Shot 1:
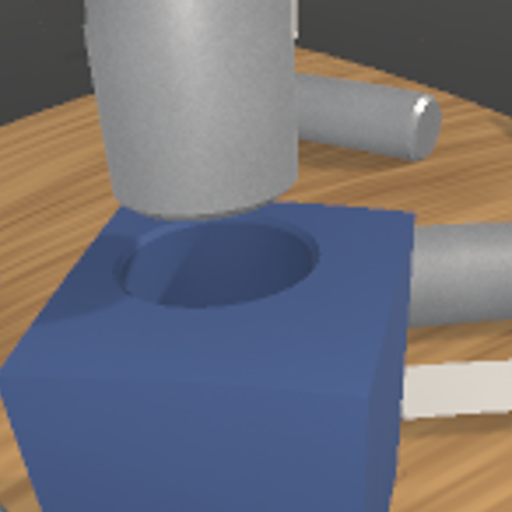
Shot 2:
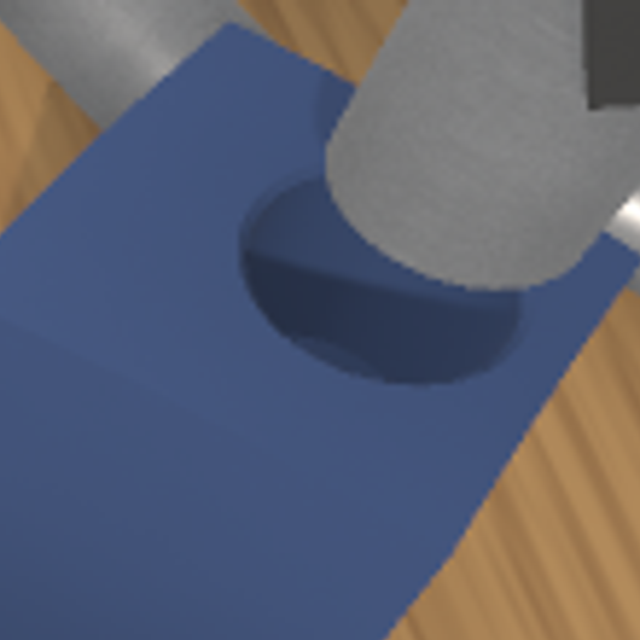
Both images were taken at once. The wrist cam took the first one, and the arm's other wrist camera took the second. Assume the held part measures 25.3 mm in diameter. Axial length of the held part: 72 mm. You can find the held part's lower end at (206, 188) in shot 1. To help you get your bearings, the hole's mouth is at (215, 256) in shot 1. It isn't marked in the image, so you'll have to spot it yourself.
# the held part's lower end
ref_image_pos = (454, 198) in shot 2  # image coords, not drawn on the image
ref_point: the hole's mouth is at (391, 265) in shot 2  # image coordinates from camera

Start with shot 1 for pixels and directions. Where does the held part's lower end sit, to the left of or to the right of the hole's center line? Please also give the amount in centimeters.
Left, 0.03 cm

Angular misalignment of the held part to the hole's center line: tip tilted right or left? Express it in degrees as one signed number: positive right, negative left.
0

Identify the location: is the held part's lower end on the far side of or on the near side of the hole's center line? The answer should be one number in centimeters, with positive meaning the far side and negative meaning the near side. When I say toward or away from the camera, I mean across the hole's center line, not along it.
0.16

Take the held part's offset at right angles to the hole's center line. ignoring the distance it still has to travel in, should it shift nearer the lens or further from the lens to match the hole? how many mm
nearer the lens, 1.6 mm
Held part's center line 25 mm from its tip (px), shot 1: (188, 26)
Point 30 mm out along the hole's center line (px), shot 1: (195, 68)
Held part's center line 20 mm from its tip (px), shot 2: (560, 50)
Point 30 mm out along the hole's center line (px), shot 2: (536, 51)
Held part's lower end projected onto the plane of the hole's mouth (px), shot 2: (408, 268)
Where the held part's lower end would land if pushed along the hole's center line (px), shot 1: (213, 251)
